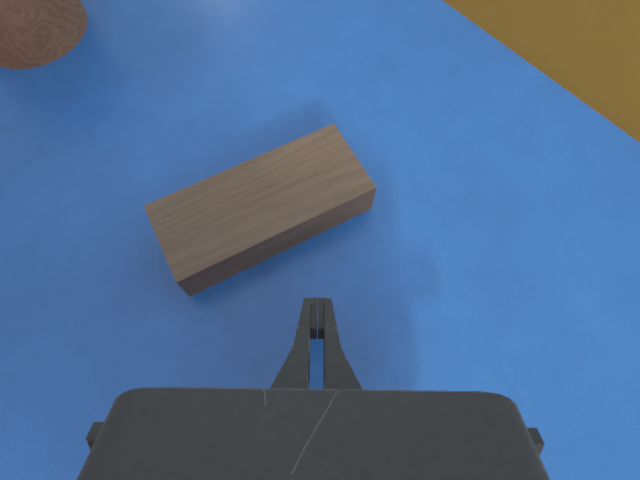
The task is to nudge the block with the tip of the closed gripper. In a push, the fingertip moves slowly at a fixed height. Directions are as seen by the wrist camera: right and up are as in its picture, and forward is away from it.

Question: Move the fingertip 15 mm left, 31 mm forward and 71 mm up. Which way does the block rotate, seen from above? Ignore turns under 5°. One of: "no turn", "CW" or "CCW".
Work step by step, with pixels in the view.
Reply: The push goes from [317, 302] to [286, 140].
In the view, it goes mostly up.
The center of mass is at [263, 207]. Projected to the push's height, it's at [262, 201].
The push's line passes right of the center of mass.
Pushing up, right of the center of mass, turns it counterclockwise.
Answer: CCW
